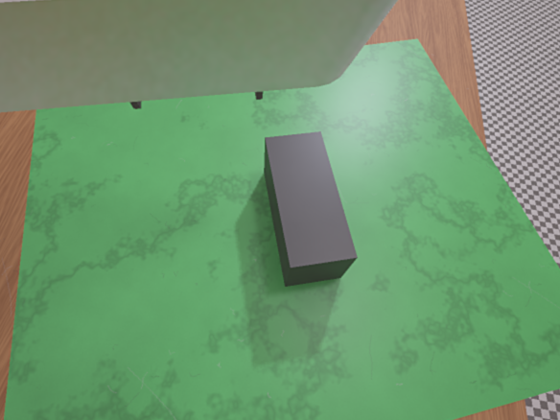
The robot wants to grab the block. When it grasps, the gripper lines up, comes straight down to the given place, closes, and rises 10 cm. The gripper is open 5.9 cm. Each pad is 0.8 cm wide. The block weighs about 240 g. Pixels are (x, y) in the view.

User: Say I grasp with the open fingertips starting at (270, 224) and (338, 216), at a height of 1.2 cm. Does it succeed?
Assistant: Yes
